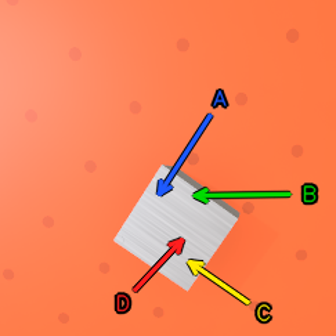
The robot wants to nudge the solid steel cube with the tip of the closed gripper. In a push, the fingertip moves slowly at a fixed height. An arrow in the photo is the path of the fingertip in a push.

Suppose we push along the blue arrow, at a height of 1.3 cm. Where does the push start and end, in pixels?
From [210, 115] to [159, 193]

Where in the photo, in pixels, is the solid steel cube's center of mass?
[181, 225]

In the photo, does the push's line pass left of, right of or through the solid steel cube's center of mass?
Left of it

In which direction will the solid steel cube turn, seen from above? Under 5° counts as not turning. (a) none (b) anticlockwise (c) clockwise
b
